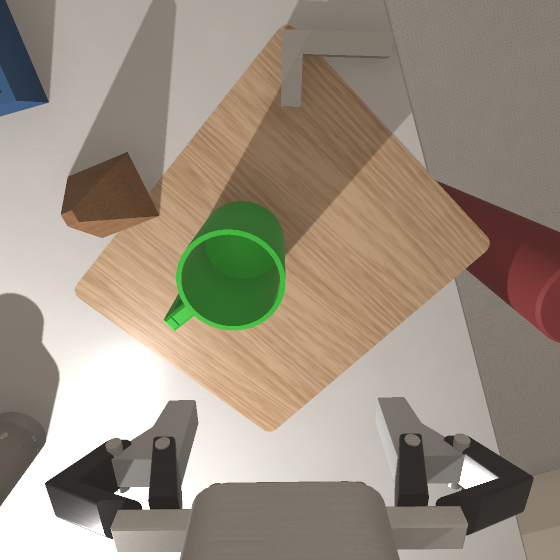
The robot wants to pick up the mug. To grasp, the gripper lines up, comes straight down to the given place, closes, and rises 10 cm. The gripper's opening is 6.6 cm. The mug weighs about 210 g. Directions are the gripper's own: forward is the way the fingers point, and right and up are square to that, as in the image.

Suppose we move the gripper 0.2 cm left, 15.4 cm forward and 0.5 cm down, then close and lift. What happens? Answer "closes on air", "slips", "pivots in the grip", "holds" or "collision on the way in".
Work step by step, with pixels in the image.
Open fingertips: [236, 273] and [327, 271]
Their height above the table: 7.0 cm
Way in: clear.
The fingers overlap it by 2.3 cm from their tips.
Width at the pads: 0.4 cm
Once gripped, the pads press on it about 5° from head-on.
Weight: about 210 g
Center of mass: [232, 261], 4.0 cm horizontally from the middle of where it's gripped
The pads can hold that.
Answer: holds
